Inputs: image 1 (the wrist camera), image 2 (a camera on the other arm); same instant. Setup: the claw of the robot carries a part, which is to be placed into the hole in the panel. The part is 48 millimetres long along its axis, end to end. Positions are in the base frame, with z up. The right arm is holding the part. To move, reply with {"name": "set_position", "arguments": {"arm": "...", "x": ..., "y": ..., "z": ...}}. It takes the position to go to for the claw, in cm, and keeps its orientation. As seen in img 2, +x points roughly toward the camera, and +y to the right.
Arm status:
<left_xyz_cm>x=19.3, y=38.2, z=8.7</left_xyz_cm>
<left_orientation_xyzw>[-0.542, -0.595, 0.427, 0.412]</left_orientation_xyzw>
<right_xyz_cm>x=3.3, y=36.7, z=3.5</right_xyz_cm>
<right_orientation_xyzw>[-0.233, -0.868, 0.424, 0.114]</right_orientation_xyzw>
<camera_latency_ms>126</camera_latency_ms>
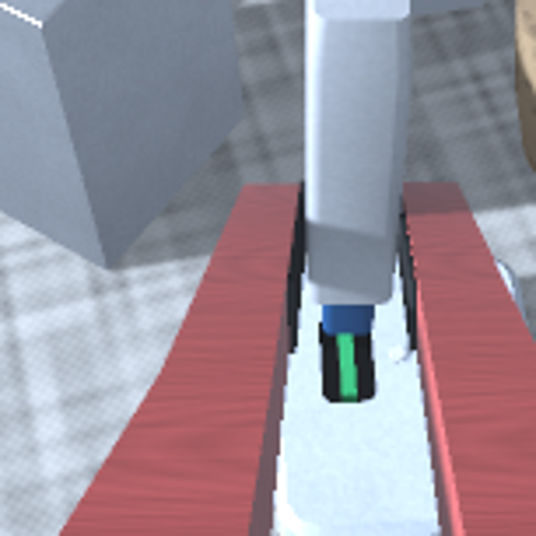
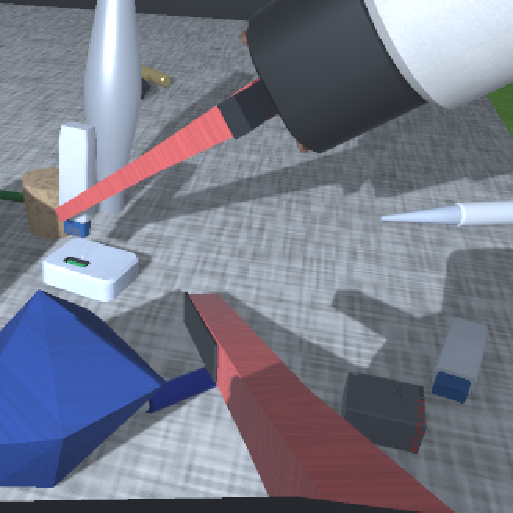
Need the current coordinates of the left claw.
x=19.3, y=38.2, z=8.7
